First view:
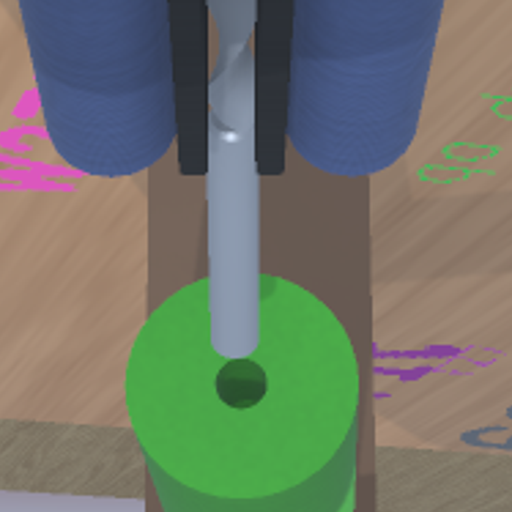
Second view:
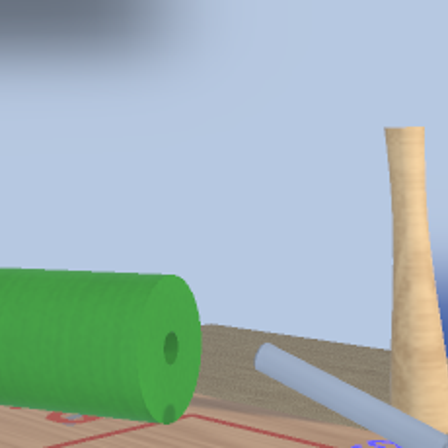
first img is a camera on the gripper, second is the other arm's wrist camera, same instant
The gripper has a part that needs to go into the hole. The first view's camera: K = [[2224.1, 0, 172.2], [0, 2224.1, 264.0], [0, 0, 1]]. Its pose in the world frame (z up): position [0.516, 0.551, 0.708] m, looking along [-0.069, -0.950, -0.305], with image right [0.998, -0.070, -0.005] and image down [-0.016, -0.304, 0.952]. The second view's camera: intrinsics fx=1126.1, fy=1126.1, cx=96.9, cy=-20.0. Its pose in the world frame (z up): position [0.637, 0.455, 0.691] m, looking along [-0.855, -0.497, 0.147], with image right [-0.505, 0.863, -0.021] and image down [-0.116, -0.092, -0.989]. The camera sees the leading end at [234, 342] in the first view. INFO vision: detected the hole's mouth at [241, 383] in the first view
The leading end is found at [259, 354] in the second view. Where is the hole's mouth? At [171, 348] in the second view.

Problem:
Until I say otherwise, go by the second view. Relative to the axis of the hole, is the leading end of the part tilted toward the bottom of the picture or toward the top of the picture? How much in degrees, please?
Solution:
up, 22°
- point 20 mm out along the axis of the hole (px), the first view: [228, 306]
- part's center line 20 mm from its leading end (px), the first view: [232, 148]
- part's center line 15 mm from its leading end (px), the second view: [378, 417]
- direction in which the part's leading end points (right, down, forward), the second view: [-0.79, -0.28, 0.55]
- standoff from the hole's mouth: 0.0116 m
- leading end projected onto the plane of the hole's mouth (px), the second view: [171, 347]
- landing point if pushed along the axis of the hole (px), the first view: [241, 384]
